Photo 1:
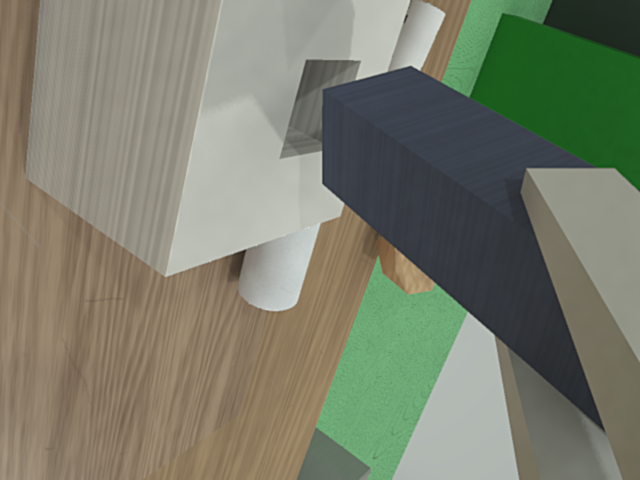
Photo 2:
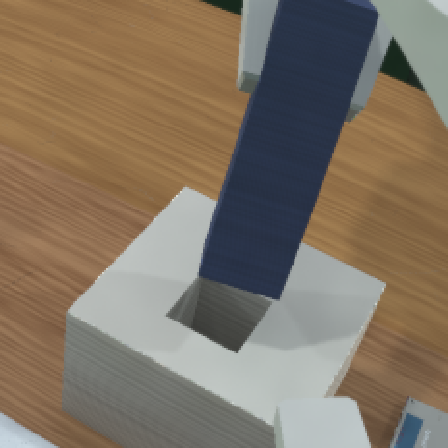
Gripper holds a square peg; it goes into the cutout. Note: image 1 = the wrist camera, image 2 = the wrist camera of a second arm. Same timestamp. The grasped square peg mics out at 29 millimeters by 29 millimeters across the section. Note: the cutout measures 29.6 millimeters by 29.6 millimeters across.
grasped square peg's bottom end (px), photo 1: x=365, y=125
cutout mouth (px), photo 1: x=321, y=108
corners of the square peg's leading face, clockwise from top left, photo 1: x=322, y=89, x=410, y=65, x=402, y=156, x=321, y=183
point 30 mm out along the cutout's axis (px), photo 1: x=405, y=147
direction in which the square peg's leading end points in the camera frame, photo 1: [-0.53, -0.52, 0.67]
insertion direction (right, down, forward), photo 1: [-0.78, -0.46, 0.43]
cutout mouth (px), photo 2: x=220, y=309
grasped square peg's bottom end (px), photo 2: x=240, y=270
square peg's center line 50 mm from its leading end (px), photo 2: x=284, y=139
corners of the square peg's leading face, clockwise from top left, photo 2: x=204, y=241, x=279, y=264, x=279, y=300, x=197, y=276
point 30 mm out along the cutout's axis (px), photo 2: x=234, y=251
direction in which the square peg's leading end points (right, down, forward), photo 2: [-0.22, 0.88, 0.43]
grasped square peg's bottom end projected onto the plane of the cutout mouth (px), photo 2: x=231, y=304
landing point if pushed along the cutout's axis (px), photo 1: x=314, y=101
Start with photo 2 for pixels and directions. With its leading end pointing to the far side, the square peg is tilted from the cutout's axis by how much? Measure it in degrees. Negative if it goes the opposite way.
-19.9
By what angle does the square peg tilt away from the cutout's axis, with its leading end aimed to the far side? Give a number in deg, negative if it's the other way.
-19.9
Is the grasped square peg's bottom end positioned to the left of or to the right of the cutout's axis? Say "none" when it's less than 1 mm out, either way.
right
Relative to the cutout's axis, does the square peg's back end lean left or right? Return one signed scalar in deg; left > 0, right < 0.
-4.4
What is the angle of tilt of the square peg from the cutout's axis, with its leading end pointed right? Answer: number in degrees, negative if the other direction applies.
-4.4
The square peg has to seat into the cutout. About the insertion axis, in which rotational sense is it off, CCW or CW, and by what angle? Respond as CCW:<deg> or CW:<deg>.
CCW:19.8
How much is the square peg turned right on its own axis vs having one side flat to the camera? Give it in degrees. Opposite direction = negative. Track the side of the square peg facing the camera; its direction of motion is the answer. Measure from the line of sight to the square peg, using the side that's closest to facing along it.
5.9
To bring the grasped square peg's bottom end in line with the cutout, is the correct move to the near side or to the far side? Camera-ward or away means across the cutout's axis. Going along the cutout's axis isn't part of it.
near side
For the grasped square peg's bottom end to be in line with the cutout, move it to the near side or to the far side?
near side
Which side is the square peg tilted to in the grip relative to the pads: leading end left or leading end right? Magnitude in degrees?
left, 0.9°
